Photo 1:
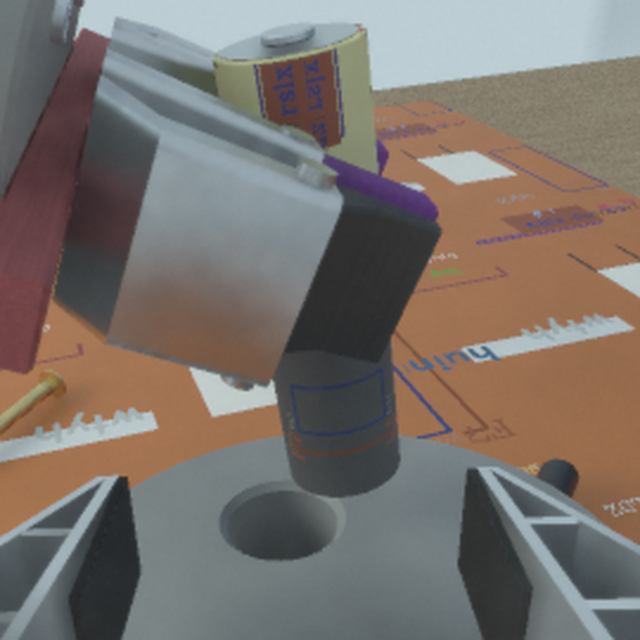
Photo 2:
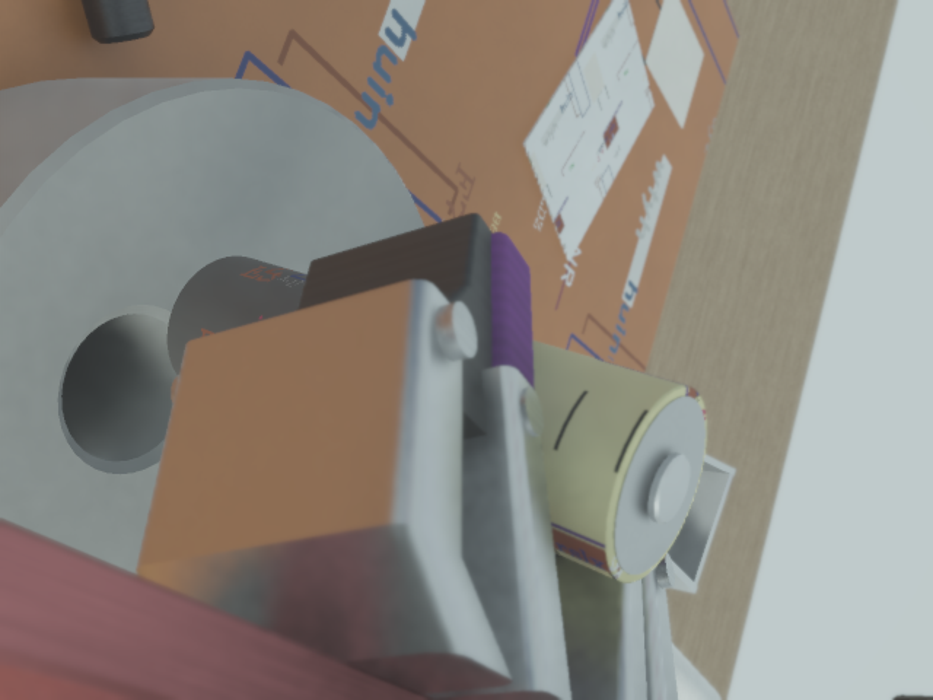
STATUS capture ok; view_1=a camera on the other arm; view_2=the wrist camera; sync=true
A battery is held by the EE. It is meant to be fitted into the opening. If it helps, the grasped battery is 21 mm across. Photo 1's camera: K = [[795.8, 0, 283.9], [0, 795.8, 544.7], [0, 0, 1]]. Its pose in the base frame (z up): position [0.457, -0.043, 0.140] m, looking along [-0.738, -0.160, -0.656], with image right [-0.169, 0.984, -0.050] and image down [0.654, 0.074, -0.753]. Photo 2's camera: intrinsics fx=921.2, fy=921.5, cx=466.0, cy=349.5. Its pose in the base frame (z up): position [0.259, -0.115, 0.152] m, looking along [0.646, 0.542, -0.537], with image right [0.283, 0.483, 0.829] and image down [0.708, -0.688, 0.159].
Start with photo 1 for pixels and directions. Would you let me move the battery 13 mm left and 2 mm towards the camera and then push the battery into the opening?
No. Tilt the battery's rear end 6 deg right, pivoting on its tip. Then make that move, and push it straight in.
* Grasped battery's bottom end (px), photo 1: (345, 464)
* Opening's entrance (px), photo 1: (282, 518)
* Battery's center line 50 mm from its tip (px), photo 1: (308, 194)
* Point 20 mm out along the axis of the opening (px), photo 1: (276, 433)
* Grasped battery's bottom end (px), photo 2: (228, 326)
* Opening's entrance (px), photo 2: (136, 389)
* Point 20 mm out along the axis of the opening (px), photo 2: (230, 416)
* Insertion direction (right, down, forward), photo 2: [-0.83, -0.16, 0.54]
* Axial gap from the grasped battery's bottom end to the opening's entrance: 11 mm
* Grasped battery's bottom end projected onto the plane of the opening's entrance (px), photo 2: (177, 316)
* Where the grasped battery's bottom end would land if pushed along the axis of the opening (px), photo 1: (345, 510)

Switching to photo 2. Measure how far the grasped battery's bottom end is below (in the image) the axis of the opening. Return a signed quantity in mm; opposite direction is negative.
-12

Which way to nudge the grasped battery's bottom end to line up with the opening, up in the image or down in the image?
Down

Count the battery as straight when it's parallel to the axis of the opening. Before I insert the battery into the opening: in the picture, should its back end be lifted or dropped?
Lifted

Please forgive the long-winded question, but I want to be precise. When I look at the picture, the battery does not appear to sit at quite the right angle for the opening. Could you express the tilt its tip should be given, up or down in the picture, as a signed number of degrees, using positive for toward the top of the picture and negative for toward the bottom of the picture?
-6°
